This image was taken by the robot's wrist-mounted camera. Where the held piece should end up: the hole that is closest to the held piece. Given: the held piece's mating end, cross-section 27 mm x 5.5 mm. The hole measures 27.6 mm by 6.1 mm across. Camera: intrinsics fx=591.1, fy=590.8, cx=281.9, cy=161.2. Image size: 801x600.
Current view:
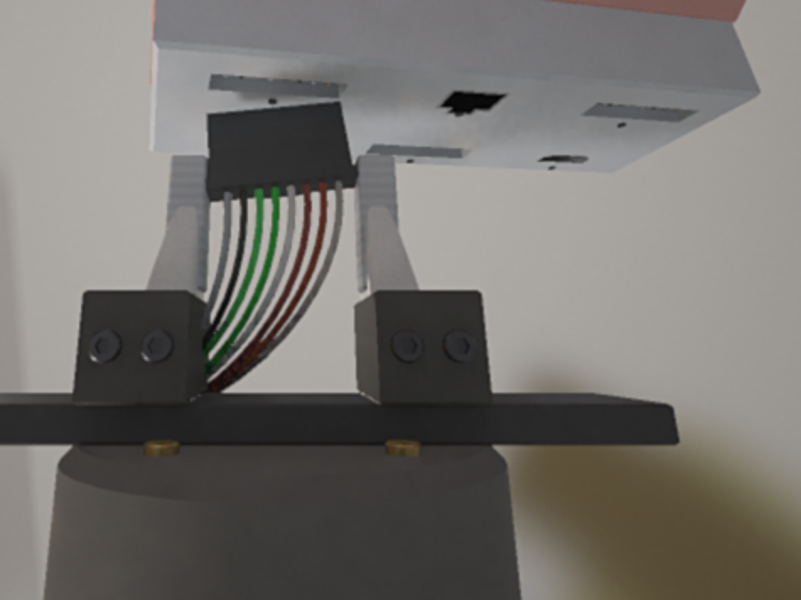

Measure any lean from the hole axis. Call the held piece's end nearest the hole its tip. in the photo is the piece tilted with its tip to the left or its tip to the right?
left
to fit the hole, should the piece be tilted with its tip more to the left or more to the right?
right
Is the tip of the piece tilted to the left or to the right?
The tip is tilted to the left.
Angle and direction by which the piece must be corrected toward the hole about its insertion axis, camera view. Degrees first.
12.5° clockwise
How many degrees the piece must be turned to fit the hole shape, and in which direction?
12.5° clockwise
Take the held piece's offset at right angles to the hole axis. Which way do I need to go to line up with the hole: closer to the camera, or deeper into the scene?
Closer to the camera.
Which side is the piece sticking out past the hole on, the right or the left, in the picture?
left
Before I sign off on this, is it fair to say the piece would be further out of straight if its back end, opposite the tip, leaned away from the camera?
No
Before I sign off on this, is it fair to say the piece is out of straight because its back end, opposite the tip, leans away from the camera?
No
